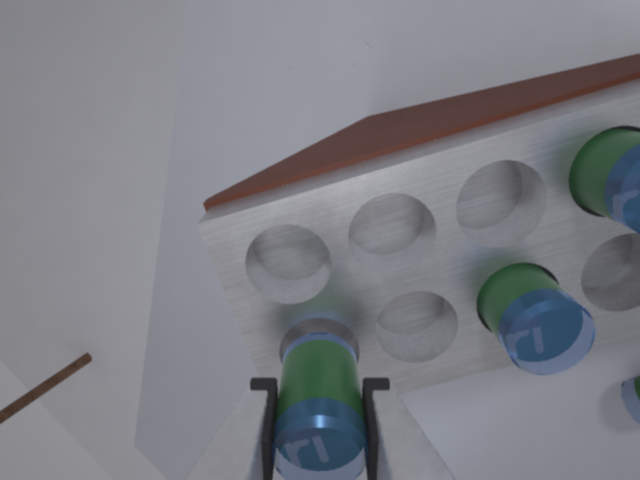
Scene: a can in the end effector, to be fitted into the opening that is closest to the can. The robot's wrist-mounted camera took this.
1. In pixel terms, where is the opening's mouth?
(319, 353)
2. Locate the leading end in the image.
(319, 361)
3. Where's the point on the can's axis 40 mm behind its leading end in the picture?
(320, 446)
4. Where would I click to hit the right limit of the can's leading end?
(350, 361)
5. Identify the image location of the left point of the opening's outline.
(279, 353)
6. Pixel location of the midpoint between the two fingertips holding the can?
(320, 401)
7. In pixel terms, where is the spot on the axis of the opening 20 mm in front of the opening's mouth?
(319, 388)
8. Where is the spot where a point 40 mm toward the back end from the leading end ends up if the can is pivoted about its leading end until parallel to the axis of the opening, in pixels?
(319, 446)
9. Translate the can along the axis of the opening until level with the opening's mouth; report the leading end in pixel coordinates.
(319, 356)
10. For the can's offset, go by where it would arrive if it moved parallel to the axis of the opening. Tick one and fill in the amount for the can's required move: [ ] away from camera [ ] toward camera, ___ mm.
Toward camera, 1.4 mm
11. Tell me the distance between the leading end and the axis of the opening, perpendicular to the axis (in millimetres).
1.4 mm
